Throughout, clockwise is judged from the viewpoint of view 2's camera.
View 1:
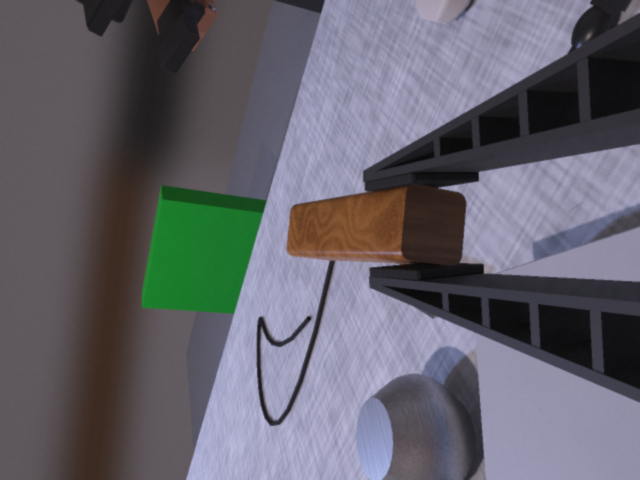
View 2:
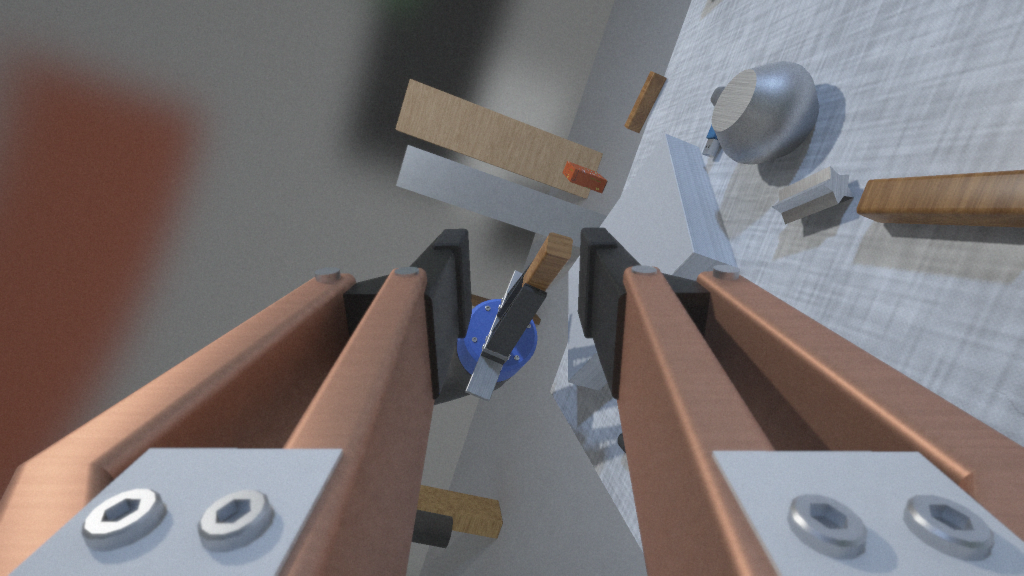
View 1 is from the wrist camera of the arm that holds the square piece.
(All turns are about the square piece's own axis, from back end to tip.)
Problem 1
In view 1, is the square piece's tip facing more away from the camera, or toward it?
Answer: Away

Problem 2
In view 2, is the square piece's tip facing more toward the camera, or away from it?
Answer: Toward

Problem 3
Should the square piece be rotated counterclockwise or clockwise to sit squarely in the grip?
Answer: Clockwise

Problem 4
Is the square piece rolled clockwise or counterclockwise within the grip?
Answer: Counterclockwise
